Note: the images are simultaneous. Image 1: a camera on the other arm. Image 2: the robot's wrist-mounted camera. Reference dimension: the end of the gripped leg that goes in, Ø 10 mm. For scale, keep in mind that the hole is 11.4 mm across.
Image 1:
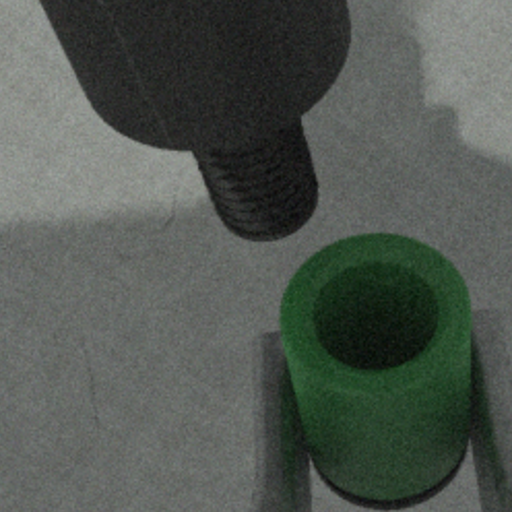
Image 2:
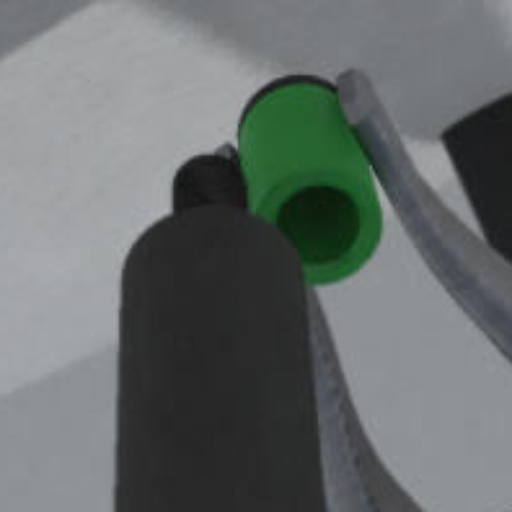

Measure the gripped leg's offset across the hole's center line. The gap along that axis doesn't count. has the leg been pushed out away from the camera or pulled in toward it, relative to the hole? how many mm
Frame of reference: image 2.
pulled in toward the camera, 9.0 mm
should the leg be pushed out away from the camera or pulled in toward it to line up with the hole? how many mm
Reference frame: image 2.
pushed out away from the camera, 9.0 mm
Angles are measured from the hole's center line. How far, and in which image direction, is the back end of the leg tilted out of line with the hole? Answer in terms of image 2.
3.5° to the left
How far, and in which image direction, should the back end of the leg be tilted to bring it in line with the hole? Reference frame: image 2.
3.5° to the right
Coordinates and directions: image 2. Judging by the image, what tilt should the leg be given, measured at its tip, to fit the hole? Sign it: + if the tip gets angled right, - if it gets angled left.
-3.5°
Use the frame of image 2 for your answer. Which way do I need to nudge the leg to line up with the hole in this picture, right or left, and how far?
Right, 12.8 mm
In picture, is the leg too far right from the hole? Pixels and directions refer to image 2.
No
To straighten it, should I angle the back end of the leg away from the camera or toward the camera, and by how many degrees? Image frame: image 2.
Toward the camera, 1.8 degrees
